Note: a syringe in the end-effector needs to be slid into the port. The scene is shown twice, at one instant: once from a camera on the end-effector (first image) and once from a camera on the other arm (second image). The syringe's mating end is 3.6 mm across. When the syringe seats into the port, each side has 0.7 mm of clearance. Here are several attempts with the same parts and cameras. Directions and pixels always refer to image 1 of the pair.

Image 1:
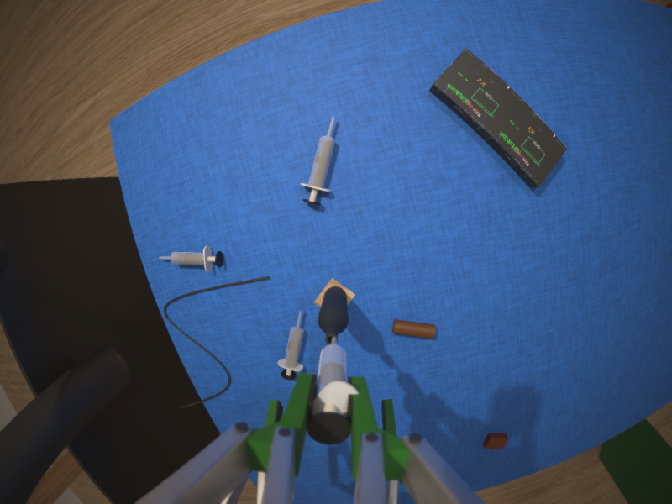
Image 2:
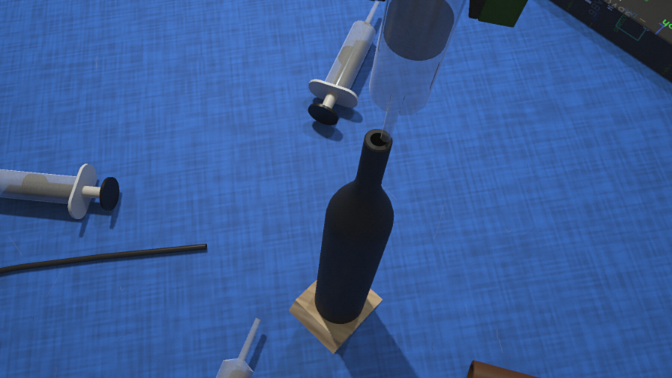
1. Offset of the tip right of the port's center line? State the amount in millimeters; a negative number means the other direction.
1.8
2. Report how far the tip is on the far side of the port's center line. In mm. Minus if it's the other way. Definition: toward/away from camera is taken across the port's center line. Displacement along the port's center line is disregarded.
-0.9
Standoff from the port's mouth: 0.3 mm

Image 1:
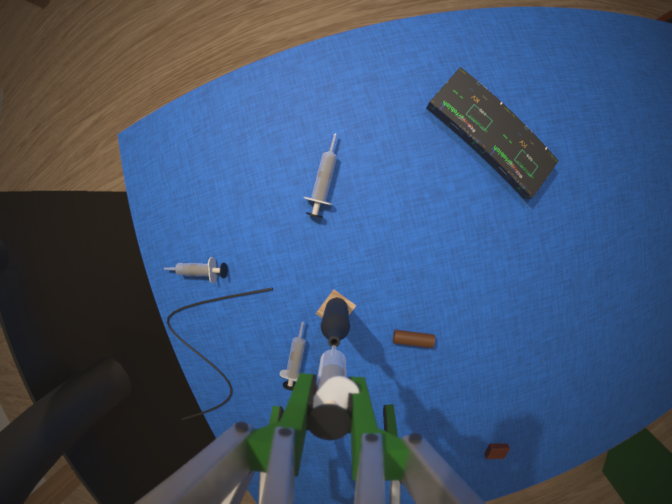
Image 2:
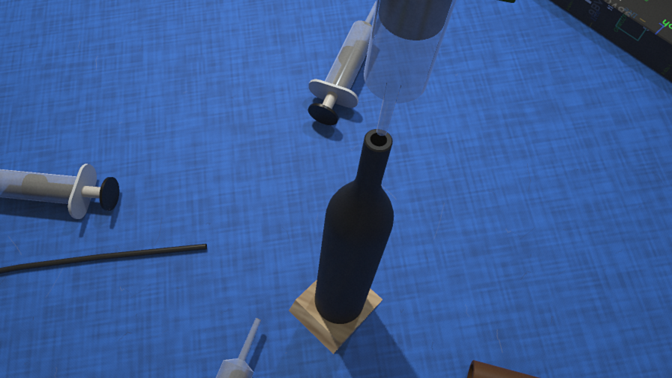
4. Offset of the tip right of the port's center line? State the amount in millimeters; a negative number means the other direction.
0.2
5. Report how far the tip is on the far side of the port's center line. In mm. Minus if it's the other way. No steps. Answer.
1.8
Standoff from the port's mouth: 6.0 mm
